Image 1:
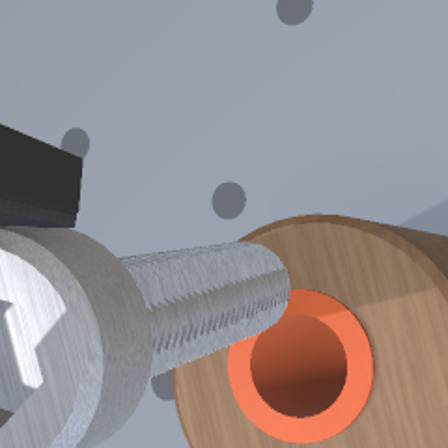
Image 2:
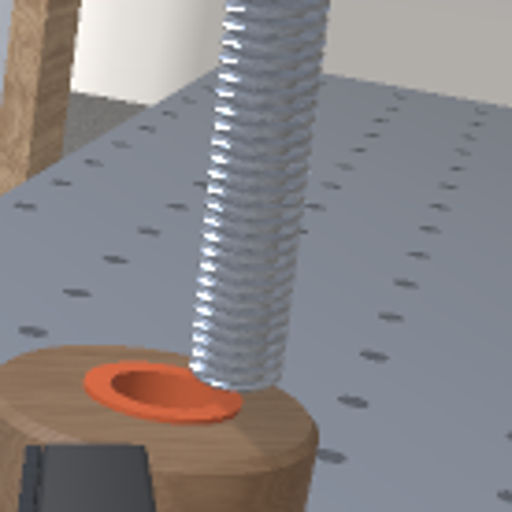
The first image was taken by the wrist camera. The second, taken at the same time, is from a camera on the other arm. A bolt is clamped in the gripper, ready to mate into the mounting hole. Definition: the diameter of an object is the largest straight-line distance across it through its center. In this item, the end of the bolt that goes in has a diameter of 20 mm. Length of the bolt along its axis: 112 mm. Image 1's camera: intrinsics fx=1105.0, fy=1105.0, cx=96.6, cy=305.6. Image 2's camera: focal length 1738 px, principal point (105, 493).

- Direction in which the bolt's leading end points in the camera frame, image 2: [-0.06, 0.85, 0.53]

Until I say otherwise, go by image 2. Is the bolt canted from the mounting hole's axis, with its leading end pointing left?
No

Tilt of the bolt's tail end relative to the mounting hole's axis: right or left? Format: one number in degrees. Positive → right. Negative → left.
-3
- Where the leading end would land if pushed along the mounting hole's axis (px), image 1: (250, 287)
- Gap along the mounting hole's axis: 1.7 mm
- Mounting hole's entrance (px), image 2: (163, 389)
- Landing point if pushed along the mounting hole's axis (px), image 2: (234, 379)
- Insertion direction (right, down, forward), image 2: [-0.14, 0.91, 0.38]
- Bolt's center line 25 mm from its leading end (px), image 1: (209, 297)

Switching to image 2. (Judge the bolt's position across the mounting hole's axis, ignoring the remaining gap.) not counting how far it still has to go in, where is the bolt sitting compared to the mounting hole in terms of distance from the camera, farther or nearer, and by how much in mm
farther, 13.8 mm

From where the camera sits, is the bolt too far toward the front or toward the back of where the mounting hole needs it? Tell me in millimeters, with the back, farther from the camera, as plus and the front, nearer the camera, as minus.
+13.8 mm
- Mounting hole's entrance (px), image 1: (297, 366)
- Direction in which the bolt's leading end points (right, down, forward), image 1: [0.41, -0.09, 0.91]
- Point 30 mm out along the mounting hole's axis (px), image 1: (234, 373)

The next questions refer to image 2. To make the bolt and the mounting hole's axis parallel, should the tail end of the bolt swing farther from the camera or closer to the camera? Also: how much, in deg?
9 degrees farther

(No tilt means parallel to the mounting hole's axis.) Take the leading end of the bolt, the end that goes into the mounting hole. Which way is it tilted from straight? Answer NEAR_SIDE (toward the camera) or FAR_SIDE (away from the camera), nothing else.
FAR_SIDE
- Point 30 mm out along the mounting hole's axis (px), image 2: (186, 243)
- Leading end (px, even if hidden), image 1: (246, 287)
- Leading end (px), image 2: (235, 371)

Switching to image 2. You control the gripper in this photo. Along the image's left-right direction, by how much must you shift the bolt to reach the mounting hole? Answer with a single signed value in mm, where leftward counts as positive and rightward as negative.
+13.9 mm

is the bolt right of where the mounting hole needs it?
yes
